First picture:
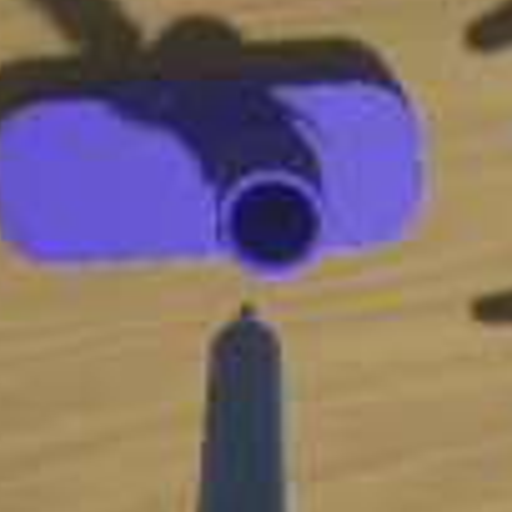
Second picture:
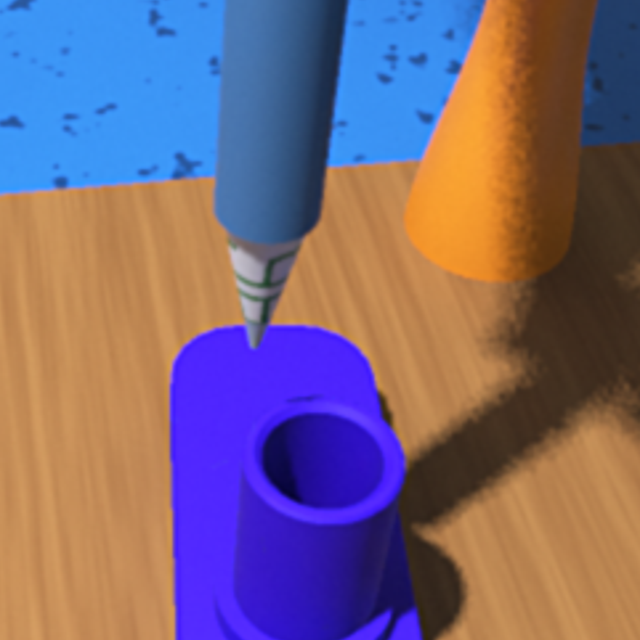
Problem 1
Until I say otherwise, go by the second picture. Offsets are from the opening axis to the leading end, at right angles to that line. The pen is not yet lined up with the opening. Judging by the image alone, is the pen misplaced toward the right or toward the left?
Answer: Toward the left

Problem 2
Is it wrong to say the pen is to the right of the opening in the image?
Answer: Yes

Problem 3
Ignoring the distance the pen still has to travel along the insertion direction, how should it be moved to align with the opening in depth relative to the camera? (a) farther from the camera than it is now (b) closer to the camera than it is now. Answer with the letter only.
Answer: b

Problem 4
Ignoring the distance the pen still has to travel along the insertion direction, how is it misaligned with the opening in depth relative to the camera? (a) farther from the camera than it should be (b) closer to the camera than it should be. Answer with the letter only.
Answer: a

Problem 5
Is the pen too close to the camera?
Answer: No.
